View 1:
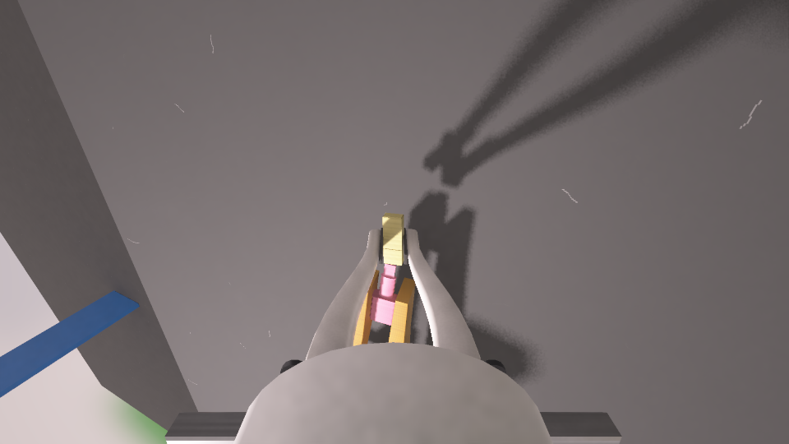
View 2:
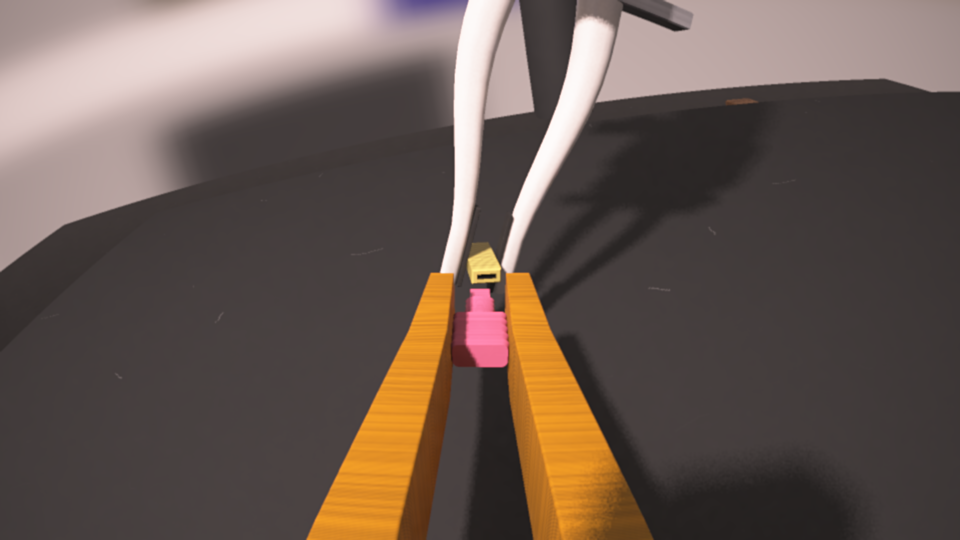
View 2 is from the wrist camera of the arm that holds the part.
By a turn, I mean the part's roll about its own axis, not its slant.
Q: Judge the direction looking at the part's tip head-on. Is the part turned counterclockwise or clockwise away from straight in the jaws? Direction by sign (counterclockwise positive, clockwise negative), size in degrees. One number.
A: 0.0
